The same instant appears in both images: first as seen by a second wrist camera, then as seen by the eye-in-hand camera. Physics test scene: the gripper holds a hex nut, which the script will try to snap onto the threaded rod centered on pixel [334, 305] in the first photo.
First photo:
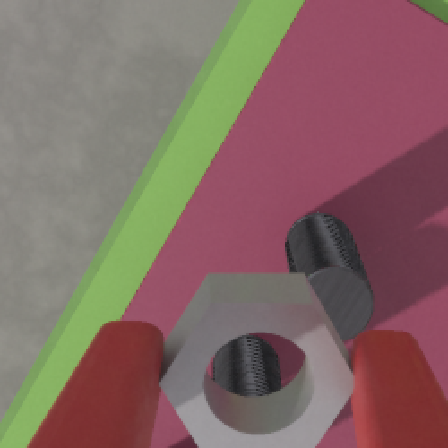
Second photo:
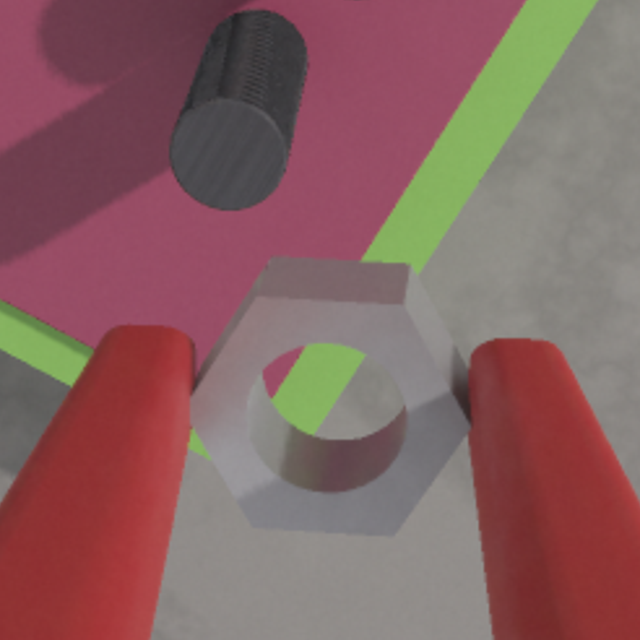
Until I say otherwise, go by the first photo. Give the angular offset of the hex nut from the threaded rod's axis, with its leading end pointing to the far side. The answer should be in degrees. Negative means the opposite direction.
-3.9

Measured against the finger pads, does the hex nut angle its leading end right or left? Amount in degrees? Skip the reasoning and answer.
left, 4.3 degrees

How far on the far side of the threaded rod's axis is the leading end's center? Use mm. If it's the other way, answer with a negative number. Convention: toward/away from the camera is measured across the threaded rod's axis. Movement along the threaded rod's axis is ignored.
-6.4

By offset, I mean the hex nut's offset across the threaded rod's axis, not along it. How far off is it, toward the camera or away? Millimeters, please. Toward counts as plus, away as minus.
+6.4 mm

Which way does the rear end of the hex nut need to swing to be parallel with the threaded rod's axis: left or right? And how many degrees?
left, 1.7 degrees
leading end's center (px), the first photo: [253, 349]
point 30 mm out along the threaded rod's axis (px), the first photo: [357, 393]
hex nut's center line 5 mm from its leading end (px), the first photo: [257, 369]
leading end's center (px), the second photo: [337, 370]
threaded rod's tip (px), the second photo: [227, 156]
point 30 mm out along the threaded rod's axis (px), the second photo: [183, 301]
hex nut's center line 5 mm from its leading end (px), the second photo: [331, 398]
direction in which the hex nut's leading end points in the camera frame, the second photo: [0.07, -0.33, 0.94]
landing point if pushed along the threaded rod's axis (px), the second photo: [354, 214]
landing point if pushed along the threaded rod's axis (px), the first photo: [249, 267]

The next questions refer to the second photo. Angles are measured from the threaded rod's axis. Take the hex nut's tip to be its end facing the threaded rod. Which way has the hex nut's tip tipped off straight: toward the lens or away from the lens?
Away from the lens, by 3.0°.

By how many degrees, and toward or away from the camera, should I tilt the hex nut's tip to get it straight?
3.0 degrees, toward the camera.
